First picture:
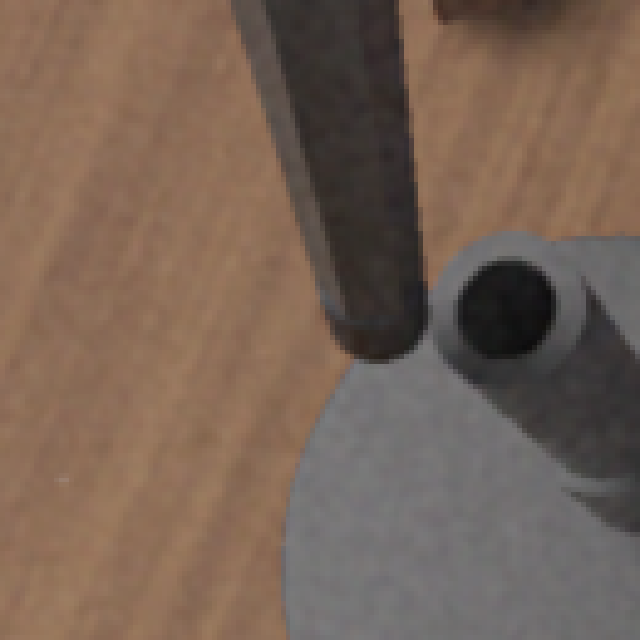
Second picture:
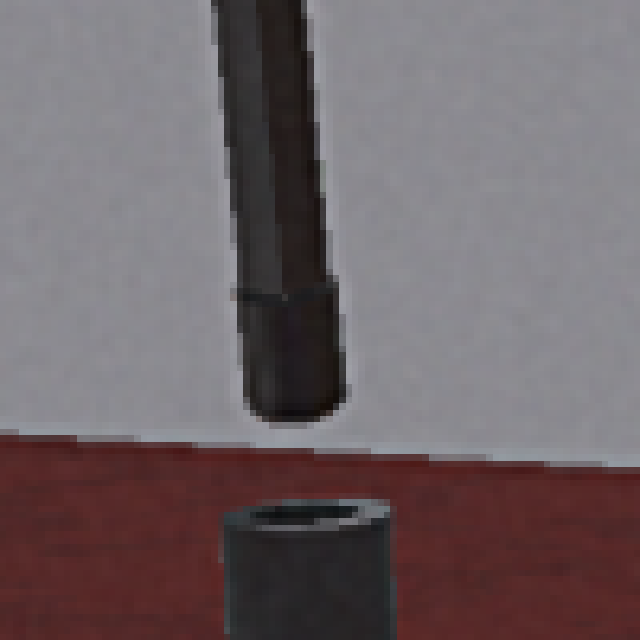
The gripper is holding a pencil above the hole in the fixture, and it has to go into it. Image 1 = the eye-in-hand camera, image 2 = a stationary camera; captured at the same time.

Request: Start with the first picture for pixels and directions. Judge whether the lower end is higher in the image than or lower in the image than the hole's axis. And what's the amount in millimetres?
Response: Lower, 2.3 mm

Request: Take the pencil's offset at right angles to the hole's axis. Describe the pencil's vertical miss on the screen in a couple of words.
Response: Too far down

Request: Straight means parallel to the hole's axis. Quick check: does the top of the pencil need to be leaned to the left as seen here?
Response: Yes.

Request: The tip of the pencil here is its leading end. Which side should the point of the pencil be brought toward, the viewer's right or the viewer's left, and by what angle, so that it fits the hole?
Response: The viewer's right, 15°
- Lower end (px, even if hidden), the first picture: (379, 317)
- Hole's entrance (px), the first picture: (506, 308)
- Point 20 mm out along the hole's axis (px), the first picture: (446, 241)
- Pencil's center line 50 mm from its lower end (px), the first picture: (332, 84)
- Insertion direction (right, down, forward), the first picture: [0.26, 0.22, 0.94]
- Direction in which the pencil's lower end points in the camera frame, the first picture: [0.00, 0.23, 0.97]
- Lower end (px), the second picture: (297, 409)
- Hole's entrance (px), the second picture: (306, 513)
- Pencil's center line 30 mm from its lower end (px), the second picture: (269, 103)
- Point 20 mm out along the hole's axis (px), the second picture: (296, 291)
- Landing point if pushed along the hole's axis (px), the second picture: (301, 494)
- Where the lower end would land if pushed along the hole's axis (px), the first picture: (405, 340)

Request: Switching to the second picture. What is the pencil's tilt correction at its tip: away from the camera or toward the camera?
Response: The tip needs 15° toward the camera.
